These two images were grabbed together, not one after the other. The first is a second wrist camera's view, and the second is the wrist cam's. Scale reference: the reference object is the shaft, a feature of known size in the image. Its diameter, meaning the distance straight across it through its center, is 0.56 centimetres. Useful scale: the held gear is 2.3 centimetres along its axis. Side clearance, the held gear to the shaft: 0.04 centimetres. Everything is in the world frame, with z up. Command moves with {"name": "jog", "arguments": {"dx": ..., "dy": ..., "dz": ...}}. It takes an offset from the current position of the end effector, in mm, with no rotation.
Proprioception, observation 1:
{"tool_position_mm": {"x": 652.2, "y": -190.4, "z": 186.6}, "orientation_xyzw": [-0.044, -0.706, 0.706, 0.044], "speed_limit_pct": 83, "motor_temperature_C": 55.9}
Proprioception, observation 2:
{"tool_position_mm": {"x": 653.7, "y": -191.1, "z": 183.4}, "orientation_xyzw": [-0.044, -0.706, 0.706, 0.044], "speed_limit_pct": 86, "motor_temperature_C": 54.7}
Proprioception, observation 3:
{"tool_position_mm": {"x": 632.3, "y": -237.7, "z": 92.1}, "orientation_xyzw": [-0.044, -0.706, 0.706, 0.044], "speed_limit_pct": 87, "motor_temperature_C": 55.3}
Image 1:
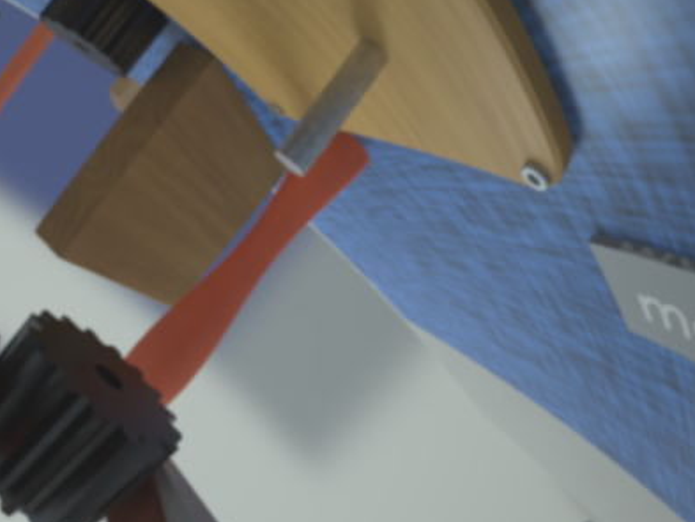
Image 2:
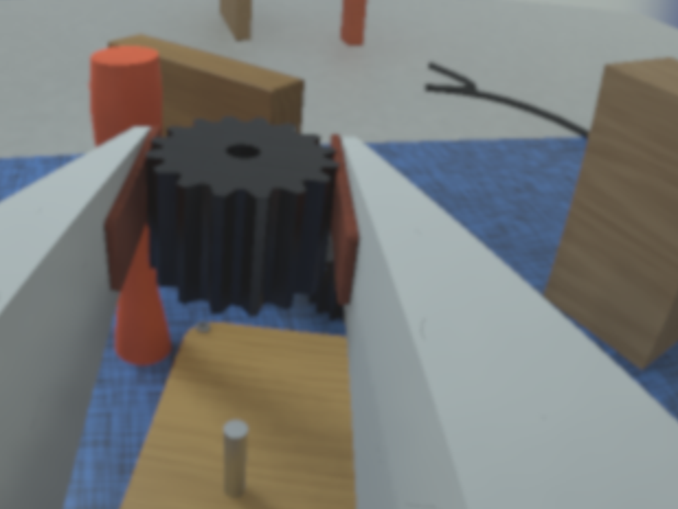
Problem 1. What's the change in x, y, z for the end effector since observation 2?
{"x": -21.4, "y": -46.6, "z": -91.3}
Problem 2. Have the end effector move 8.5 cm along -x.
{"name": "jog", "arguments": {"dx": -85.0, "dy": 0.0, "dz": 0.0}}
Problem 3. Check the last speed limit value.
87%
